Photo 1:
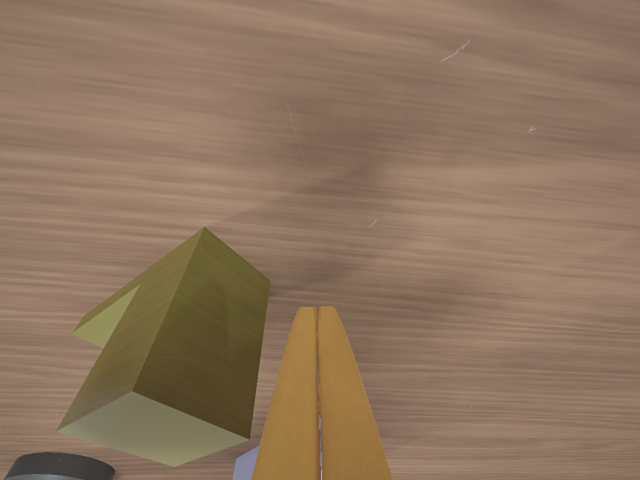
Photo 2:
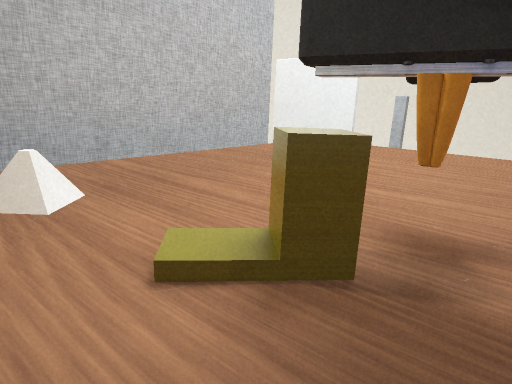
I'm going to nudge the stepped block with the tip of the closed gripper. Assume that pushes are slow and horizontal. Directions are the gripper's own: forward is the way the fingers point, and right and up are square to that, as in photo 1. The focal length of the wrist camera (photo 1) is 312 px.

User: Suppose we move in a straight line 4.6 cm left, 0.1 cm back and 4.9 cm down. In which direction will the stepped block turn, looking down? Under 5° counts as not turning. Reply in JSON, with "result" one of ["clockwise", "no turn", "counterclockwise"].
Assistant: {"result": "clockwise"}

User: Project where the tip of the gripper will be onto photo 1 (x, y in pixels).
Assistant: [198, 399]

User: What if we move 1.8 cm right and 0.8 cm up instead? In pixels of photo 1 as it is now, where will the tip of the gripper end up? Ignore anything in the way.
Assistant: [383, 292]

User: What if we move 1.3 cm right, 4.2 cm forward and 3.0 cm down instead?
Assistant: [343, 277]

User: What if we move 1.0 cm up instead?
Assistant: [316, 289]

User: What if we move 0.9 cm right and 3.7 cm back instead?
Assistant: [368, 463]
